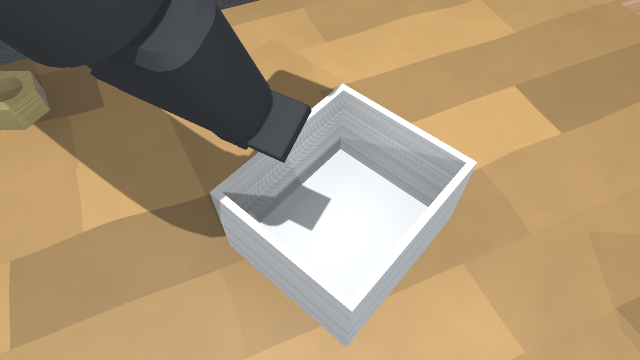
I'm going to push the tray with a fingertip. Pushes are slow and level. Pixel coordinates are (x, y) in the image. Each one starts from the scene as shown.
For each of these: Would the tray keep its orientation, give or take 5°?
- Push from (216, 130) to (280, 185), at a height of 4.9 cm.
No
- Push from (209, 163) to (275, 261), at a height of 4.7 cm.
No
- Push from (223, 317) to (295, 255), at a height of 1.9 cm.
Yes
